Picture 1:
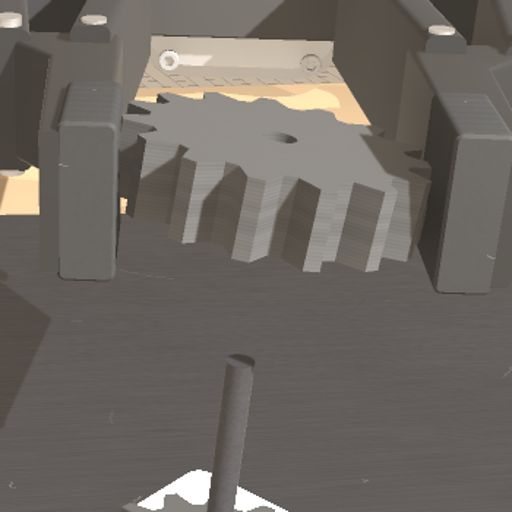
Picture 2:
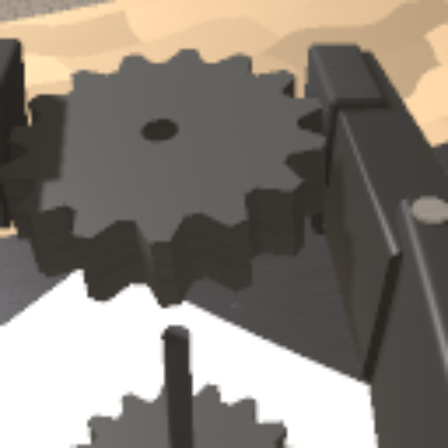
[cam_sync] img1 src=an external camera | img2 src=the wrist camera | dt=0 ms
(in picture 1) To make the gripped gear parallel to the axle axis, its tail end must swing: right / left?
left
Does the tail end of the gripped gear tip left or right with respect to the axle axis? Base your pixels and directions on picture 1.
right
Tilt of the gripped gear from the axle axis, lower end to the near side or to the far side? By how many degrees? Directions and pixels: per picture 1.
3° to the near side
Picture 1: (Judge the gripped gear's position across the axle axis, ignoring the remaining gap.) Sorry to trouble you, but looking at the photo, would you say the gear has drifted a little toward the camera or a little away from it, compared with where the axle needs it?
toward
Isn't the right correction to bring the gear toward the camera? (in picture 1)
No
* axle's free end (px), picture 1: x=240, y=360
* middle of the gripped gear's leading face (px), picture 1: x=263, y=211
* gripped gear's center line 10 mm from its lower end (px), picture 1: x=276, y=151
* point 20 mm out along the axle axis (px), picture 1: x=254, y=254
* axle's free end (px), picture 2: x=175, y=334
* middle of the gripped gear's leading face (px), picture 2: x=169, y=192
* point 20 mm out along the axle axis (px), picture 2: x=171, y=251
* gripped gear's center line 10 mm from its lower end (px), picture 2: x=161, y=142
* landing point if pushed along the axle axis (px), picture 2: x=175, y=319
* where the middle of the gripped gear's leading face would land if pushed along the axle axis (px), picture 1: x=242, y=371
